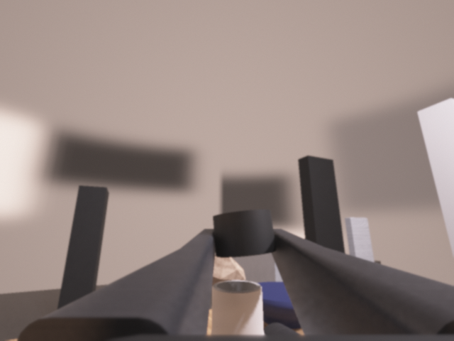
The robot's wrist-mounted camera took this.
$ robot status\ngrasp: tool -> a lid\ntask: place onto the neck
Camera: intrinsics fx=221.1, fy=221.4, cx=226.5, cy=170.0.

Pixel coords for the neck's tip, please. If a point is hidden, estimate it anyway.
(236, 285)
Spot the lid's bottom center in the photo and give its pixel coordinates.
(246, 253)
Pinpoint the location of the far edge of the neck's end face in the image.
(237, 280)
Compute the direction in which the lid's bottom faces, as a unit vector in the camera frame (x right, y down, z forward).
[0.10, 0.95, -0.28]
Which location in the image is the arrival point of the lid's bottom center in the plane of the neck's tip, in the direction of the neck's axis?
(246, 289)
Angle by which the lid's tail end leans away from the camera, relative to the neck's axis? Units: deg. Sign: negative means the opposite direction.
1.0
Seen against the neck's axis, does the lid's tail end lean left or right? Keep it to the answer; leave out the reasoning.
left
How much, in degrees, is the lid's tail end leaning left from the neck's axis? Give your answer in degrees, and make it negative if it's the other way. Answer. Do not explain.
5.7
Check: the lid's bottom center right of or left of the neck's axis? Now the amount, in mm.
right, 5 mm
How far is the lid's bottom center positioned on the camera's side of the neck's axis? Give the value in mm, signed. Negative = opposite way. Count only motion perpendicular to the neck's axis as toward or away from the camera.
7
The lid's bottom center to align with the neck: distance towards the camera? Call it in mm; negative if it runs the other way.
-7
